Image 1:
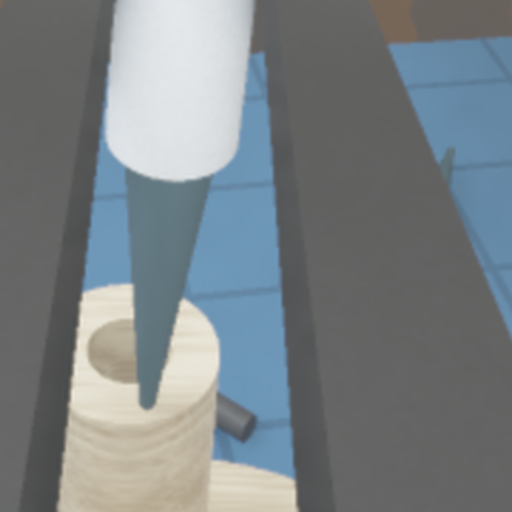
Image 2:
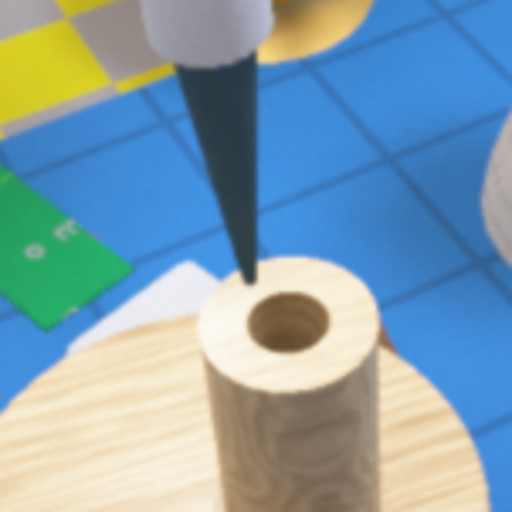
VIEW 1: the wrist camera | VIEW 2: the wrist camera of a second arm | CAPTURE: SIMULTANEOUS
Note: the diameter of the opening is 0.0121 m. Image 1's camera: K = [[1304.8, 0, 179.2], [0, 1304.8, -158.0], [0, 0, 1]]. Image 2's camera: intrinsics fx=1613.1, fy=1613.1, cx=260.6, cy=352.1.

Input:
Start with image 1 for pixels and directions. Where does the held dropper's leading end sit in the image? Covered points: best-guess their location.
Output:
(147, 403)
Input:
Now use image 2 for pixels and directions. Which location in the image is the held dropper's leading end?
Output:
(250, 280)
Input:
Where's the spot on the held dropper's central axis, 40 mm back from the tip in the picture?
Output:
(215, 60)
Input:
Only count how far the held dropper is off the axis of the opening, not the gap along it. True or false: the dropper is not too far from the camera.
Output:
False
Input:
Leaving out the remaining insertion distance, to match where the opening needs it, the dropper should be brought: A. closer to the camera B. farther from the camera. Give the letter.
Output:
A
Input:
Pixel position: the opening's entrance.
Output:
(288, 322)
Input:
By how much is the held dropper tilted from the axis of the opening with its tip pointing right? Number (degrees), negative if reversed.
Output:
2
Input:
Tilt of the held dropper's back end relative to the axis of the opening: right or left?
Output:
left
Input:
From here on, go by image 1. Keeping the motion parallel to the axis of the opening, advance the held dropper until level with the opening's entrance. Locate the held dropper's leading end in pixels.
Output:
(147, 404)
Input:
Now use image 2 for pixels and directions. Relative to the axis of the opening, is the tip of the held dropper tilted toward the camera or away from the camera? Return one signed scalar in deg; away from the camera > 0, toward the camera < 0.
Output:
-1
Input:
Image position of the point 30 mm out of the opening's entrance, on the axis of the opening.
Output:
(275, 165)
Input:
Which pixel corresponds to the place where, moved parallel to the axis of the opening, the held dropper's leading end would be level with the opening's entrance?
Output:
(250, 281)
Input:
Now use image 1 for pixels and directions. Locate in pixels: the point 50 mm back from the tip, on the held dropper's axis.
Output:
(175, 103)
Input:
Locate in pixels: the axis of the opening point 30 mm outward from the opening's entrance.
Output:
(135, 178)
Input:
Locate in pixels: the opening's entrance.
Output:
(129, 350)
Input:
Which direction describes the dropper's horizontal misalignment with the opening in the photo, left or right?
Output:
Right
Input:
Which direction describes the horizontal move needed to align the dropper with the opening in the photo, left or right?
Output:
Left
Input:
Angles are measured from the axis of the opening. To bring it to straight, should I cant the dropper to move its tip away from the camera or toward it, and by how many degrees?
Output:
Tip toward the camera, 2°
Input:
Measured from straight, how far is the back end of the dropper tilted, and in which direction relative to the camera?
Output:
2°, toward the camera
